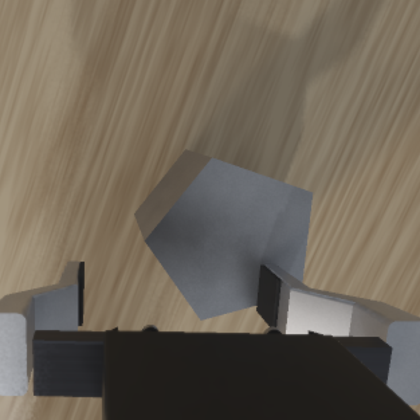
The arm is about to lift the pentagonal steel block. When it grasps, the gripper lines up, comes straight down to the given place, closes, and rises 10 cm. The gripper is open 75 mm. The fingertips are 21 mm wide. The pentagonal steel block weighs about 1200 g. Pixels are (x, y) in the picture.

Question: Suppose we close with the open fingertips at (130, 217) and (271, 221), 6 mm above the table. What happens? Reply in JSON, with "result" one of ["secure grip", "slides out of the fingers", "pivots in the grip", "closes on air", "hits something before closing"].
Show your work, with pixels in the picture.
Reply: Way in: clear.
The fingers overlap it by 38 mm from their tips.
Width at the pads: 68 mm
Once gripped, the pads press on it head-on.
Weight: about 1200 g
Center of mass: (216, 227), 4 mm horizontally from the middle of where it's gripped
The pads can hold that.
Answer: {"result": "secure grip"}
